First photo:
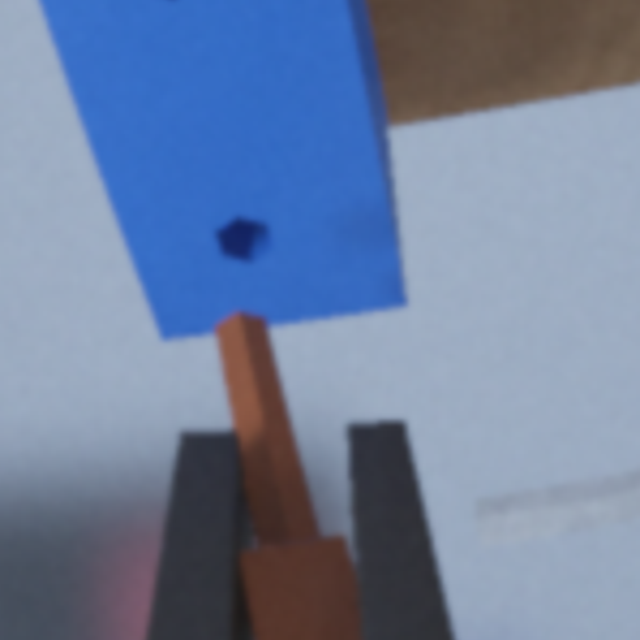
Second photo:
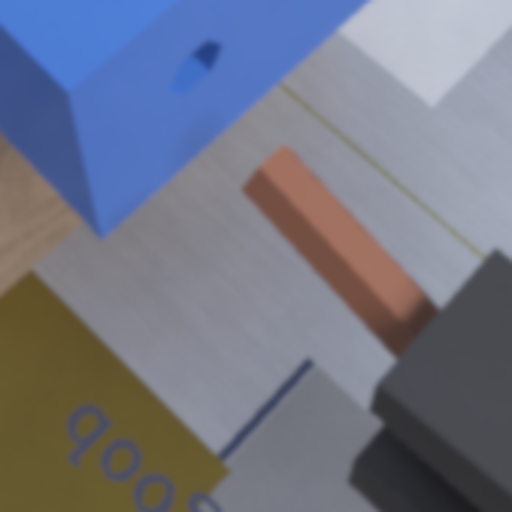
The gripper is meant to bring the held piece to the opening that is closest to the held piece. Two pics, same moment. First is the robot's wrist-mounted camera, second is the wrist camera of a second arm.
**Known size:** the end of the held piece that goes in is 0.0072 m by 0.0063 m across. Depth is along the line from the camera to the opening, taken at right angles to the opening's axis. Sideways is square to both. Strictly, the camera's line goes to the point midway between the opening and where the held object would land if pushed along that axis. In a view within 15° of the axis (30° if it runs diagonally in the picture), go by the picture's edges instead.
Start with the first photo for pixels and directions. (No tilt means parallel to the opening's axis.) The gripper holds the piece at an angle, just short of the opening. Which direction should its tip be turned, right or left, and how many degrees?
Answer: Right, 10 degrees
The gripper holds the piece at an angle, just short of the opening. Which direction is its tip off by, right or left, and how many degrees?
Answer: Left, 10 degrees
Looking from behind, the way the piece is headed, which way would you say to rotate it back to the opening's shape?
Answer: Counterclockwise.
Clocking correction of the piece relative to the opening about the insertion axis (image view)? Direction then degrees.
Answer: CCW 8 deg
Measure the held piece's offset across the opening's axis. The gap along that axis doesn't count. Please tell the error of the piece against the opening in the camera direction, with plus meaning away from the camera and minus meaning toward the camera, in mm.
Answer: +2.9 mm
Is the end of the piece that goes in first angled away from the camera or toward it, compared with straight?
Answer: away
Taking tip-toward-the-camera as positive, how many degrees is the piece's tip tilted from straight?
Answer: -3 degrees
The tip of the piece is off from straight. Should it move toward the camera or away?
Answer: toward
